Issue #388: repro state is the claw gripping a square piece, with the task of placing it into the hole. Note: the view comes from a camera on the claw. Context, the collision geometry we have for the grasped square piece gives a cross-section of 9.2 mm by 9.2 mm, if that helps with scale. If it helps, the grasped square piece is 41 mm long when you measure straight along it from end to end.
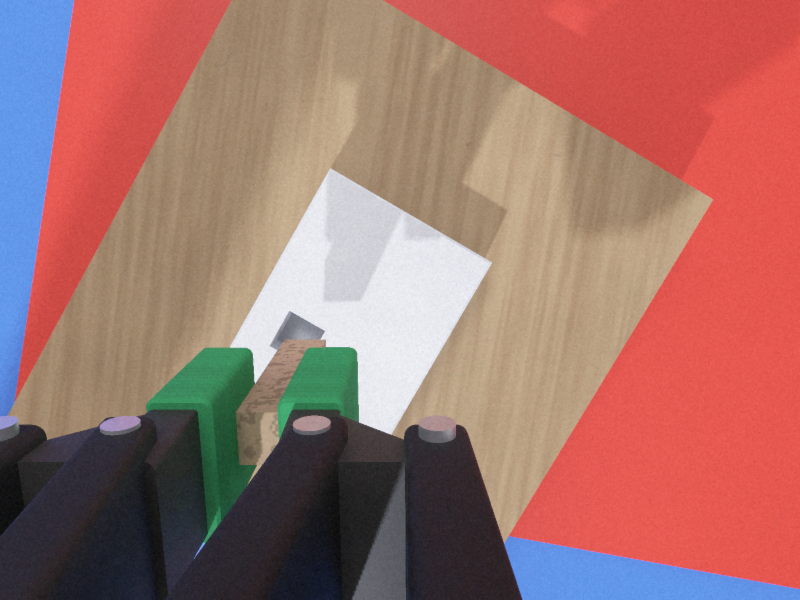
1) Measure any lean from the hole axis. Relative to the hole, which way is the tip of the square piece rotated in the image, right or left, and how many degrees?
Right, 2 degrees
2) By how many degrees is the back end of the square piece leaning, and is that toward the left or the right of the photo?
2°, toward the left.
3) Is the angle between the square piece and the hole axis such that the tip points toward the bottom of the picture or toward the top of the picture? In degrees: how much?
8° up
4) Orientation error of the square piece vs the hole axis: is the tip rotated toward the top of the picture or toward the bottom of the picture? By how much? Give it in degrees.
8° up
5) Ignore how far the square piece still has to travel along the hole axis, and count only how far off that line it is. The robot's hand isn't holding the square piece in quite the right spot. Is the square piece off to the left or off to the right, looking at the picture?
It's off to the right.
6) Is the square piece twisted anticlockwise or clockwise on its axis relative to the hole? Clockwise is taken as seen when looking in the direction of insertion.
anticlockwise
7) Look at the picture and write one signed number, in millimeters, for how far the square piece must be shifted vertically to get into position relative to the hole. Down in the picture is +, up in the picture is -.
-2.1 mm
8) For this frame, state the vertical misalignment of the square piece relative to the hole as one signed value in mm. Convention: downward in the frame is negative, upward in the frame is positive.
-2.1 mm
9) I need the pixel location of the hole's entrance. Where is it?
(297, 338)
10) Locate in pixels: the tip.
(305, 359)
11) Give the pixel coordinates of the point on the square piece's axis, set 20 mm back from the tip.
(289, 391)
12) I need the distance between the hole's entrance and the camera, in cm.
16.2 cm
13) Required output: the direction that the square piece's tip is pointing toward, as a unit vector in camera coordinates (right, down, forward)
[0.01, -0.22, 0.97]
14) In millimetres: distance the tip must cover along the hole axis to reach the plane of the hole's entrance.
Hard to tell when looking along the axis: probably 15 to 32 mm. A side view would help.
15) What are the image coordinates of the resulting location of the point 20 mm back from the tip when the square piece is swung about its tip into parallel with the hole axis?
(292, 377)
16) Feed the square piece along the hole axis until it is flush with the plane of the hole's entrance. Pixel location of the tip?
(315, 346)
